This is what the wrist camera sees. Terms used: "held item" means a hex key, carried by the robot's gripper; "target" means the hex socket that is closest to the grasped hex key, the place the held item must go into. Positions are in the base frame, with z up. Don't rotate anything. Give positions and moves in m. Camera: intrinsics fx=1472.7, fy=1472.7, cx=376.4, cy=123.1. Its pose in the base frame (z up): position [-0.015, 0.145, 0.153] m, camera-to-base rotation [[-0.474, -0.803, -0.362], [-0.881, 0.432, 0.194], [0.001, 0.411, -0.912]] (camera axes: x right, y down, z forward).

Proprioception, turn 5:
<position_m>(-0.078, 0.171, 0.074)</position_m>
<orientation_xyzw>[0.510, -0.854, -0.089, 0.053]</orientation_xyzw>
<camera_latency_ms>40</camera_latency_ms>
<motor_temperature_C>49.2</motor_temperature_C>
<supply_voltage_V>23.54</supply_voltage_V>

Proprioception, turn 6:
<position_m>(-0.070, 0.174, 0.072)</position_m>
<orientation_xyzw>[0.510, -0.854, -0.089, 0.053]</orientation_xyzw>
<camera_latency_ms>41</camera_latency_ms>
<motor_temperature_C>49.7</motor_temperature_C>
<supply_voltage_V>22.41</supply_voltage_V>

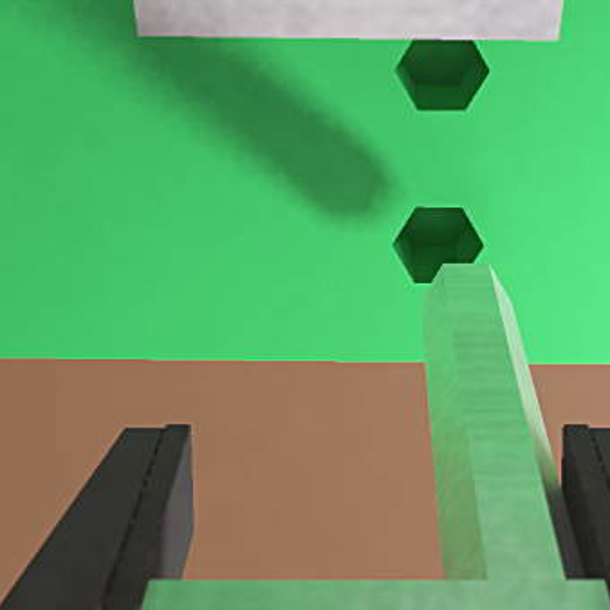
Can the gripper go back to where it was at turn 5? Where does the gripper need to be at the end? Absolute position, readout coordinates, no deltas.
(-0.078, 0.171, 0.074)
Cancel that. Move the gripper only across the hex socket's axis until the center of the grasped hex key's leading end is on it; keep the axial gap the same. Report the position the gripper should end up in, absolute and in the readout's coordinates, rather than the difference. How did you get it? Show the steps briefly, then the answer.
Now at (-0.070, 0.174, 0.072)
Move by (0.003, 0.001, 0.000)
x: -0.070 + 0.003 = -0.067
y: 0.174 + 0.001 = 0.175
z: 0.072 + 0.000 = 0.072
So: (-0.067, 0.175, 0.072)
